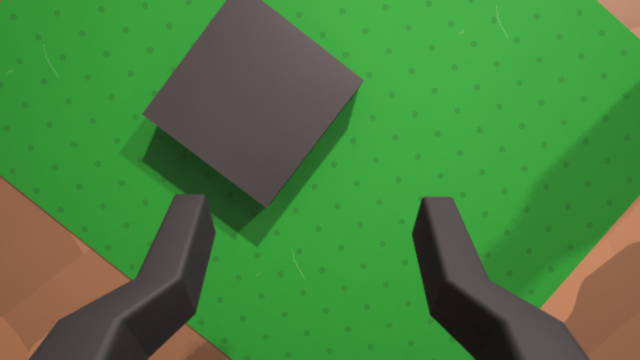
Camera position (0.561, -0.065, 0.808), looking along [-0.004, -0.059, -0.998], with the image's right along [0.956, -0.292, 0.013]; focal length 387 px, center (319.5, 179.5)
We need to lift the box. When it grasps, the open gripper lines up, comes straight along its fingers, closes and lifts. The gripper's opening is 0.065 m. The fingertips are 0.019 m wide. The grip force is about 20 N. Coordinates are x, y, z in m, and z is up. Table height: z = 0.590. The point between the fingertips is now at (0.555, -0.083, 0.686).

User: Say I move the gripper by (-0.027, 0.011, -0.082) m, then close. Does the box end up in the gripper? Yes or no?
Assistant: No

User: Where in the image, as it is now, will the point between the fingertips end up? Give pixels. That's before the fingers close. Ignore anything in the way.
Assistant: (259, 187)

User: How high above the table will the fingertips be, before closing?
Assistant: 0.014 m

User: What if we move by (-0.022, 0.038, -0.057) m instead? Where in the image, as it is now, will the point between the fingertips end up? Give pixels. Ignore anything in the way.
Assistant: (243, 133)

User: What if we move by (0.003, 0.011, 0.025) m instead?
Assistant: (311, 187)
